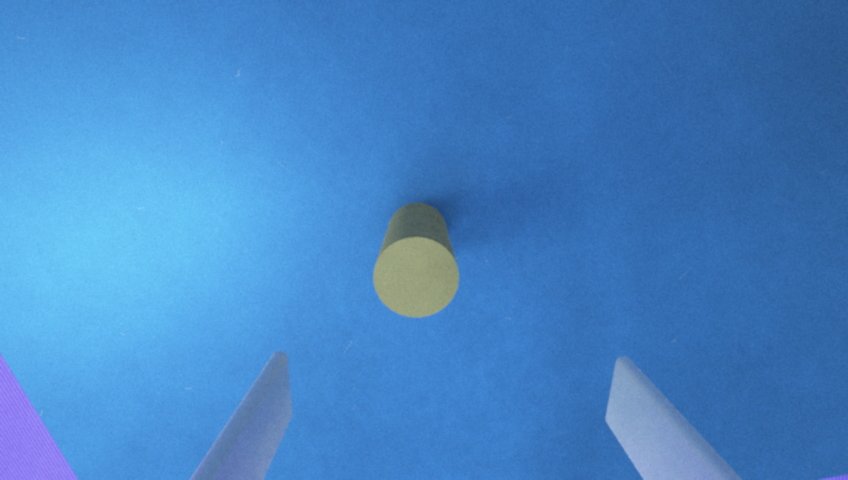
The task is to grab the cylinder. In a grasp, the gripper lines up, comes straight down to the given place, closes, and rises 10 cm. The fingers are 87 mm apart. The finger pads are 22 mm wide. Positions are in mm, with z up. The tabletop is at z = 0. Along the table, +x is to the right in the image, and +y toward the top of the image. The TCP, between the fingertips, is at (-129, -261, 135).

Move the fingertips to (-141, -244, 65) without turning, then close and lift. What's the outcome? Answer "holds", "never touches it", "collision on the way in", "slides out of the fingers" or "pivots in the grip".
holds
